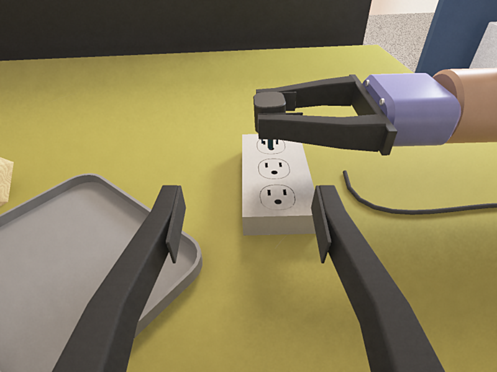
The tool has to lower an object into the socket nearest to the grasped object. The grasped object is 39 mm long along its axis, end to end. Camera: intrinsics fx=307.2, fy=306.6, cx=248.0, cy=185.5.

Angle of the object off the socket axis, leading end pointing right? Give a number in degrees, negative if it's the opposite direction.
+2.5
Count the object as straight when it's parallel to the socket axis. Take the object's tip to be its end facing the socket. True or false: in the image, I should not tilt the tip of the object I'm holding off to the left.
False
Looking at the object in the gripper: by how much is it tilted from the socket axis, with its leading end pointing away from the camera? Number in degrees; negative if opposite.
-4.7
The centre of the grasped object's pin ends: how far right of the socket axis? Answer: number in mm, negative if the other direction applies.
-4
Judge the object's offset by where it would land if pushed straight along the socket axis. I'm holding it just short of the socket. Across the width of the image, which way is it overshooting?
To the left.
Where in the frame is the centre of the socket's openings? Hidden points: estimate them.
(273, 168)
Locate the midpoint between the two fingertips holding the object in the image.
(257, 112)
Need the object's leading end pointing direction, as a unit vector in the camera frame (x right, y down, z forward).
[0.06, 0.81, 0.58]
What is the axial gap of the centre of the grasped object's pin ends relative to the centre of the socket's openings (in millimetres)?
25
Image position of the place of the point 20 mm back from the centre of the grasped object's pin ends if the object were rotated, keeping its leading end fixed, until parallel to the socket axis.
(270, 123)
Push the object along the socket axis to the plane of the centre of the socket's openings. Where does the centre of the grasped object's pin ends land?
(269, 168)
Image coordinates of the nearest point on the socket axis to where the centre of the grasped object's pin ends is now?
(274, 144)
